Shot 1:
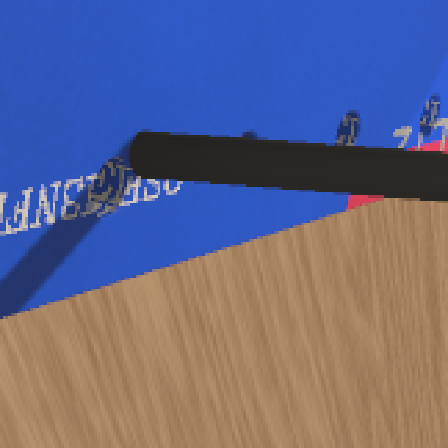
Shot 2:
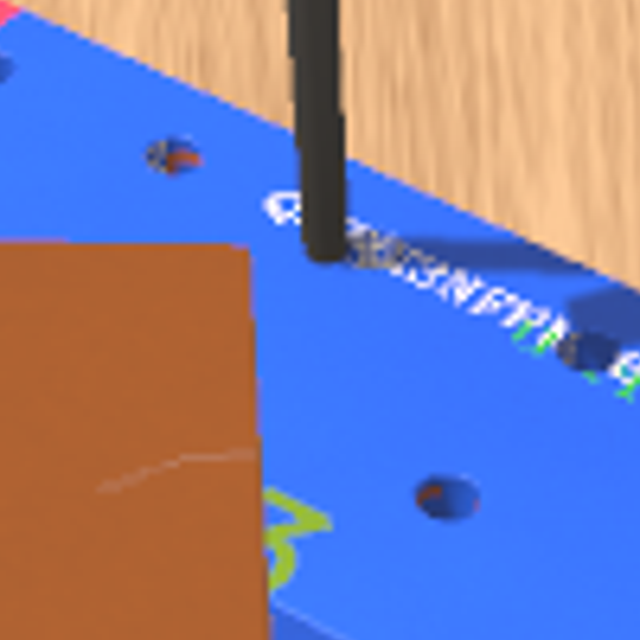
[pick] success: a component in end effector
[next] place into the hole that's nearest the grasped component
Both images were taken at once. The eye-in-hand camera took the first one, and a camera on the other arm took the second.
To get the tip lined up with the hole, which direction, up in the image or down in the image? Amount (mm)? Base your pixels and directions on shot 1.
3.5 mm down
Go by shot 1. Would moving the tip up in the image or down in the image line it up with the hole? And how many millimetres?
3.5 mm down
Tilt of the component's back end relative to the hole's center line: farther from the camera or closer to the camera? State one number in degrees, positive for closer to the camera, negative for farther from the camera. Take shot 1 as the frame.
4
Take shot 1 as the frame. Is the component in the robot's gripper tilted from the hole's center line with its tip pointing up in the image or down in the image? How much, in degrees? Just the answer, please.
10° down
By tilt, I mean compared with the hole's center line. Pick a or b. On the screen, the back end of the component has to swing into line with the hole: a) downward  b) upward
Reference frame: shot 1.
a
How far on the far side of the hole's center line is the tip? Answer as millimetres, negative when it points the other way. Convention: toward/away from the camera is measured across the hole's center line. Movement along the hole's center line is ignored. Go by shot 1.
2.2
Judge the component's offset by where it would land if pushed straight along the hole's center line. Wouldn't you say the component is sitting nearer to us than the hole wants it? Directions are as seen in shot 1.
No
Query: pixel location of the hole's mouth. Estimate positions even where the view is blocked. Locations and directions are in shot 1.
(111, 187)
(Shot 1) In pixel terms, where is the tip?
(143, 154)
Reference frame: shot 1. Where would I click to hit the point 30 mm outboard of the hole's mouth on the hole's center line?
(436, 282)
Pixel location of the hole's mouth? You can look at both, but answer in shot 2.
(373, 248)
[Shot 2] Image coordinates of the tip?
(326, 246)
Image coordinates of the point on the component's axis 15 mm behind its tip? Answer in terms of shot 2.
(319, 128)
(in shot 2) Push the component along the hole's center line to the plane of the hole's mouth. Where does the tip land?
(326, 251)
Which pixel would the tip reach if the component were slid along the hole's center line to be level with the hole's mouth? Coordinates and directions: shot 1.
(137, 152)
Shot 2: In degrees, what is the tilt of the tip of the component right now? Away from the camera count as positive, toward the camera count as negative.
+10°
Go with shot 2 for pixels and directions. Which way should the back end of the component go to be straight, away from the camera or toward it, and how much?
Away from the camera, 10 degrees.
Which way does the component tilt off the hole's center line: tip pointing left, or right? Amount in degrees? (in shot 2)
5° right
